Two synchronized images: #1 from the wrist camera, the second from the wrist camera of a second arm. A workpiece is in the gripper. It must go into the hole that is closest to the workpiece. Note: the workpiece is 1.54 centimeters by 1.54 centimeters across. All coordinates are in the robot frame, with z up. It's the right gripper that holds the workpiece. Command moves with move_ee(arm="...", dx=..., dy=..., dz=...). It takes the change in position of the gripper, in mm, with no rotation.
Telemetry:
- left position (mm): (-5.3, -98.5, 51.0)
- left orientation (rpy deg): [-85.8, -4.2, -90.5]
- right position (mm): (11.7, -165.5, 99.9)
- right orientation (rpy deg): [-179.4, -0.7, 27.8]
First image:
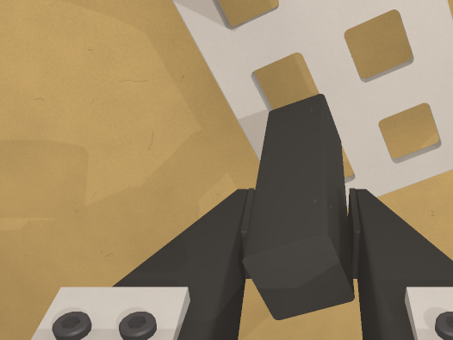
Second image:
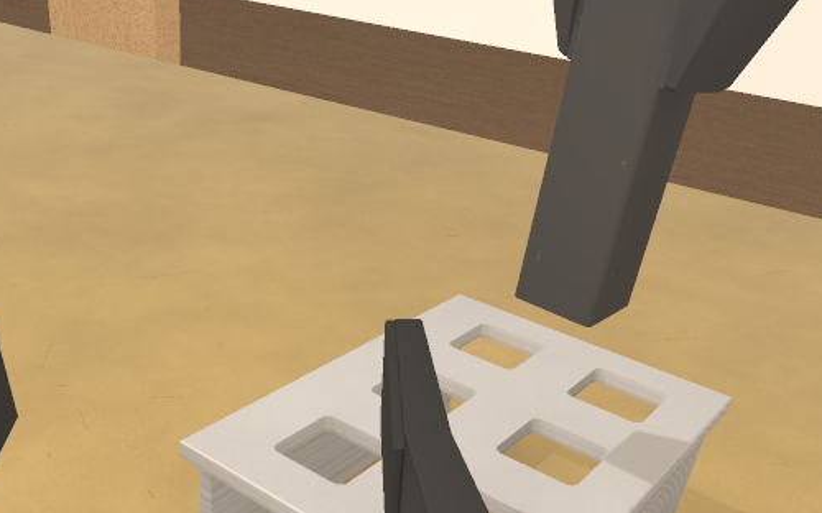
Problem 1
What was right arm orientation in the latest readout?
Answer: [-179.4, -0.7, 27.8]
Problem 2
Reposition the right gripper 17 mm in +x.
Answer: move_ee(arm="right", dx=17.0, dy=0.0, dz=0.0)
